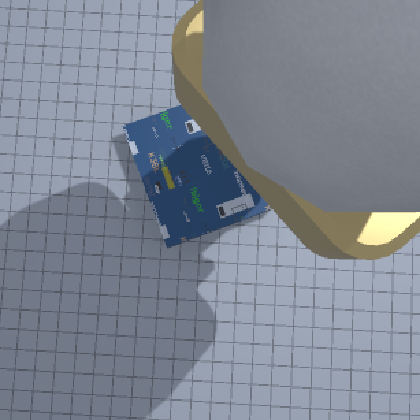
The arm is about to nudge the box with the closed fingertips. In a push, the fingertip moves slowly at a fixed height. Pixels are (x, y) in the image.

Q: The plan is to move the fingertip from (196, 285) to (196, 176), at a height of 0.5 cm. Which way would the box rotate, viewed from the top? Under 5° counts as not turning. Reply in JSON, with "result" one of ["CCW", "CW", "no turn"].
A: {"result": "no turn"}
